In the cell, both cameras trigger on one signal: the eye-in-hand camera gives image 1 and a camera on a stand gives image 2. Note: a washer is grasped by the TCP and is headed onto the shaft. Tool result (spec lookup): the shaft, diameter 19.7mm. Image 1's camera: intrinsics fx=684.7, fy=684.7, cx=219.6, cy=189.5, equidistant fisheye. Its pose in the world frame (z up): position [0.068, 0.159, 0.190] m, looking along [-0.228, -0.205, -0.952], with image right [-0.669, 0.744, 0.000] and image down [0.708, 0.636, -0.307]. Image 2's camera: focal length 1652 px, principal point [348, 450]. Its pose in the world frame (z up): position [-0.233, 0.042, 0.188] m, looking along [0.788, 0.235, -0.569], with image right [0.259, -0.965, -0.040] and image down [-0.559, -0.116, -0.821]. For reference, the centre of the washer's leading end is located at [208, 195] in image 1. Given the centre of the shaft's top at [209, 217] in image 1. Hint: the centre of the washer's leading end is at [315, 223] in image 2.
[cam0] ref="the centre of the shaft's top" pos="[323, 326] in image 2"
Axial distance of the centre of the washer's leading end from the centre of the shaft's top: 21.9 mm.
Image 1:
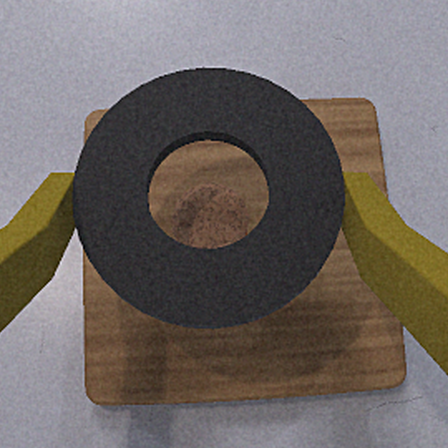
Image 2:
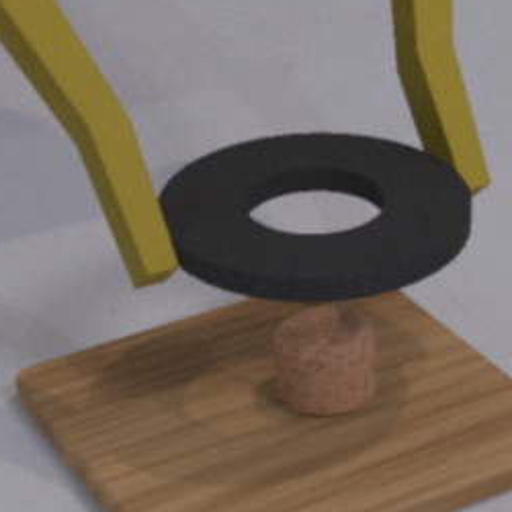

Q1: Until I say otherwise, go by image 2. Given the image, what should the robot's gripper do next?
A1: It's lined up and straight, so slide it straight on.
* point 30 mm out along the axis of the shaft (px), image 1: [207, 179]
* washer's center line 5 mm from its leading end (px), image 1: [207, 188]
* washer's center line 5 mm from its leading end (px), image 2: [314, 200]
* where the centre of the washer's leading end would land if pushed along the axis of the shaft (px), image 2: [320, 323]
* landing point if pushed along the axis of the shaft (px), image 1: [209, 221]
